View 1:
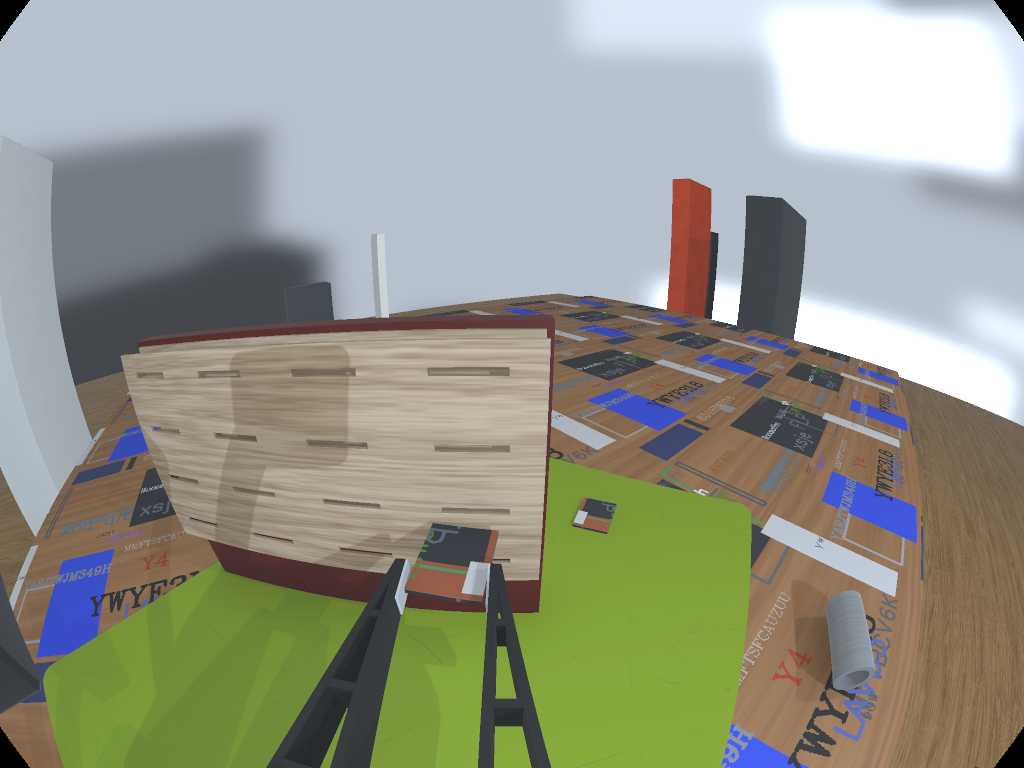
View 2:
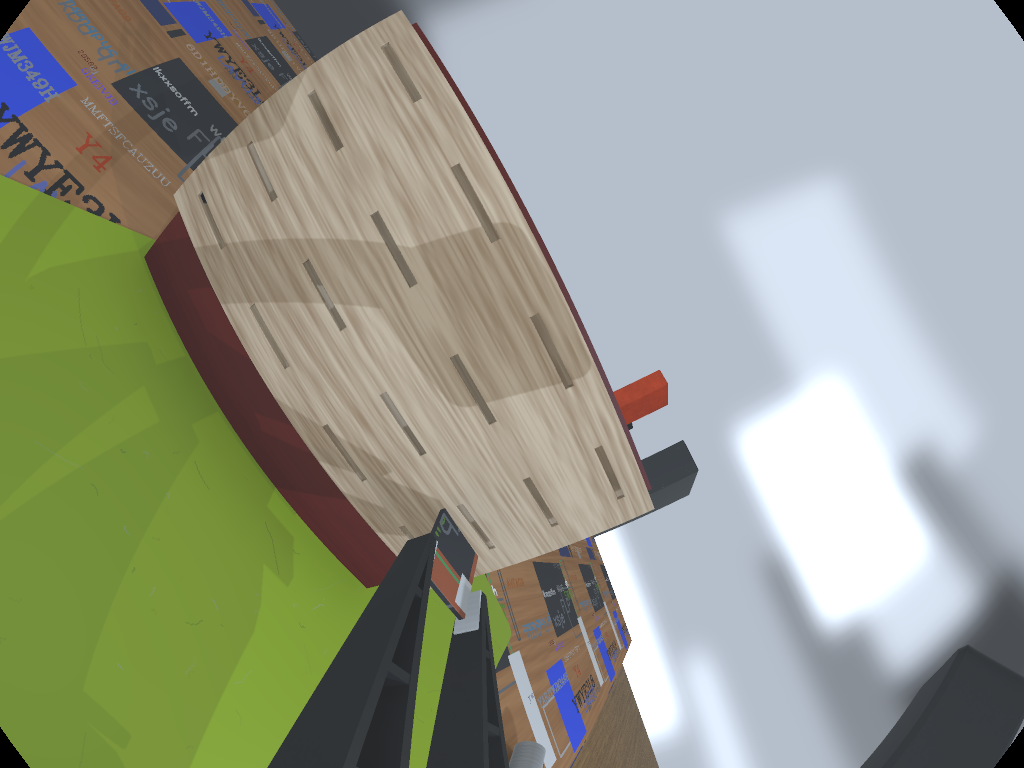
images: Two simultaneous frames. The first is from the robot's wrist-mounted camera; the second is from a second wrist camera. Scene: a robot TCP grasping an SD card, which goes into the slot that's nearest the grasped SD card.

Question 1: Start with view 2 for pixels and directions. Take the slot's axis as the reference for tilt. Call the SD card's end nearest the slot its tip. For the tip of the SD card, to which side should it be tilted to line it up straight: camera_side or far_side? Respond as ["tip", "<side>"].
["tip", "camera_side"]
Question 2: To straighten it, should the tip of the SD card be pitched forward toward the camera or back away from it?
The tip should be pitched forward toward the camera.
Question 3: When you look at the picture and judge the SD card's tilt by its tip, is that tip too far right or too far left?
The tip is too far right.
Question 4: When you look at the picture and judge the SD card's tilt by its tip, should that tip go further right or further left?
The tip should go further left.
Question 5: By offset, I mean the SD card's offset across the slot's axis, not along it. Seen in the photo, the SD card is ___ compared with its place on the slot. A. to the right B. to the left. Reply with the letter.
B
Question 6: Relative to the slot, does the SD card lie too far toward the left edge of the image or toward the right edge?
It lies too far toward the left edge.
